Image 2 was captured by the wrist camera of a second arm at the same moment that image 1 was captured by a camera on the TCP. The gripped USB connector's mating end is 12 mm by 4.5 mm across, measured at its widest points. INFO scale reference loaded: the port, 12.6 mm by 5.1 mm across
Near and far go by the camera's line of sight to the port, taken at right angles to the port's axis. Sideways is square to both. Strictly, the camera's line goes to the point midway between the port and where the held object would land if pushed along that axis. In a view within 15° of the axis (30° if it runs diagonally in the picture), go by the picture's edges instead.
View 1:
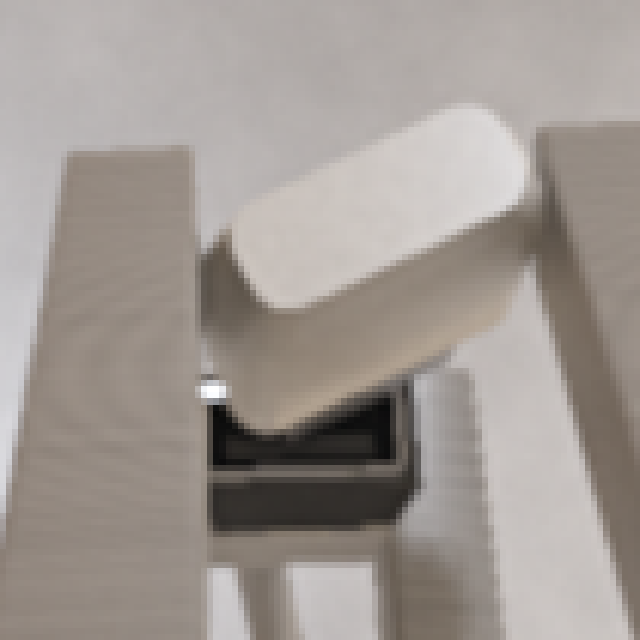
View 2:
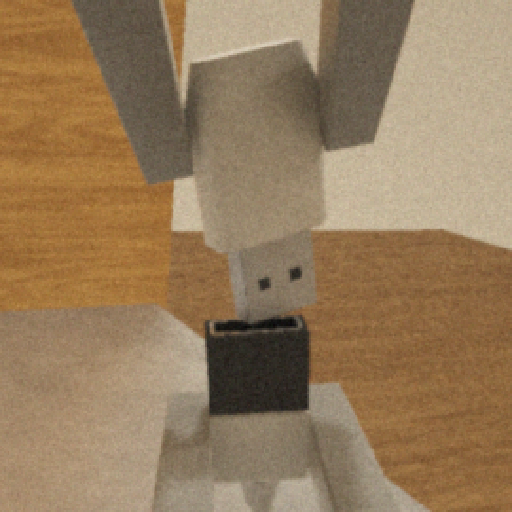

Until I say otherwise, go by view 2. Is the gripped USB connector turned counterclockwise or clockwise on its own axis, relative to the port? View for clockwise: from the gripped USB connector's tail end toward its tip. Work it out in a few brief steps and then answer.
Across its tip, its midline runs from (242, 322) to (310, 299)
Matched to the port, that would run from (238, 316) to (315, 304)
So it's rolled about 23° counterclockwise
Answer: counterclockwise
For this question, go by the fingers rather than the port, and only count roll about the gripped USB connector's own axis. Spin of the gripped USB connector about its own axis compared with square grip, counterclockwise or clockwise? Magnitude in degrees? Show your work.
Across its tip, its midline runs from (242, 322) to (310, 299)
Square in the fingers, that would run from (238, 316) to (315, 304)
So it's rolled about 23° counterclockwise
Answer: counterclockwise, 23°
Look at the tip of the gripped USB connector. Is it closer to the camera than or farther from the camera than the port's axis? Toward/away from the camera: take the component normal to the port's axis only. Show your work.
View 2: tip at (277, 310), port at (255, 325)
View 1: tip at (354, 371), port at (300, 430)
Let g be the gap along the axis, d the offset away from view 2's camera, and s the offset to the right in view 2
s ≈ 3.4 mm
In view 2 it looks 2.1 mm out along the axis: 0.94 g + 0.34 d - 0.01 s = 2.1
In view 1 it looks 5.0 mm out along the axis: 0.28 g + 0.89 d + 0.36 s = 5.0
Solving: g = 0.8 mm, d = 4.0 mm
Answer: farther
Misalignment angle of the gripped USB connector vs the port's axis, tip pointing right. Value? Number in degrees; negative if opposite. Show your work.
Tip at (277, 310)
30 mm back along its center line: (251, 99)
If it were straight, that would be at (274, 95)
The difference has a component of 23.2 px left
At about 7.52 px/mm, that's 23.2 / 7.52 = 3.1 mm
Its tail end leans asin(3.1 / 30) = 6° that way, so its tip points right
Answer: +6
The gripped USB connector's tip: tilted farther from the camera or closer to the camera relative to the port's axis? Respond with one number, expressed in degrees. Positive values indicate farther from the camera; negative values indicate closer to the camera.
+3
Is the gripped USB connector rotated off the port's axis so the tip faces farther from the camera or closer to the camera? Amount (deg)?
farther, 3°
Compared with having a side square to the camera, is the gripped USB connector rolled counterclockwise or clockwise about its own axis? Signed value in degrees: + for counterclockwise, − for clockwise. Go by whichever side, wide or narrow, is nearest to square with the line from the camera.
+27
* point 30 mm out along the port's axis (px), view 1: (365, 286)
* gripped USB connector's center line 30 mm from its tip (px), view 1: (372, 239)
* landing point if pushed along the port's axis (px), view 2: (277, 315)
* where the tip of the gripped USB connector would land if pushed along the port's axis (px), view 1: (352, 374)
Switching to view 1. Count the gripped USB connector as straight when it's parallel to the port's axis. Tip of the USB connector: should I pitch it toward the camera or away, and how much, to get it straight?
Toward, 5°
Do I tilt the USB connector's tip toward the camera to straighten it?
Yes.
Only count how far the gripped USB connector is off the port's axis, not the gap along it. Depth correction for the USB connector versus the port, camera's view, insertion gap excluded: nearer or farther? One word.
nearer
